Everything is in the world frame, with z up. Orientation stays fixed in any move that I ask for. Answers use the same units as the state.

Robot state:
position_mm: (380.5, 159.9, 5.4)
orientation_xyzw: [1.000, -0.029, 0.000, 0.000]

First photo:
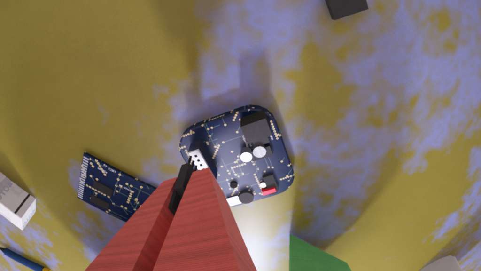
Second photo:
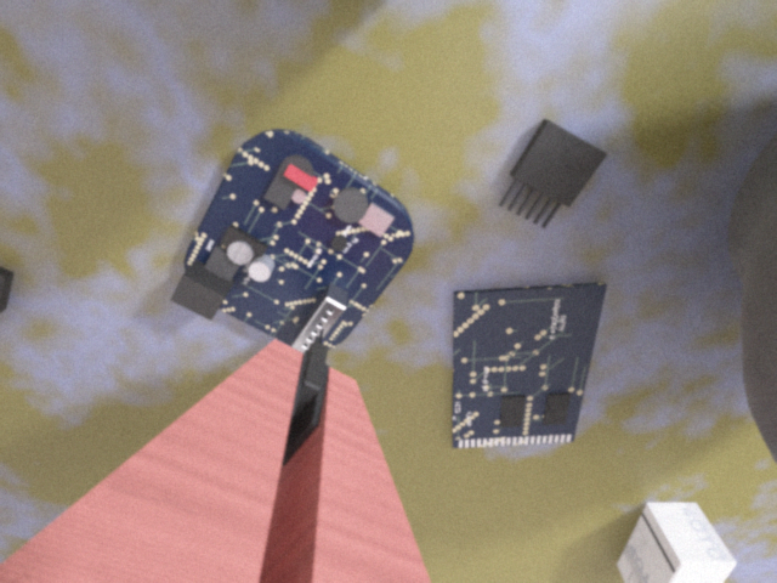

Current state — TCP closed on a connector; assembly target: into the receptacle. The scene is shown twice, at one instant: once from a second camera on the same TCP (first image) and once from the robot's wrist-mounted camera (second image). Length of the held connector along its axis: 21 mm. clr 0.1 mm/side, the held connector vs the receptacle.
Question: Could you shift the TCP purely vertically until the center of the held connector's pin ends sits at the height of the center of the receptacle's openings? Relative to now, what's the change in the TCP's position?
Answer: (0.0, 0.0, -4.3)
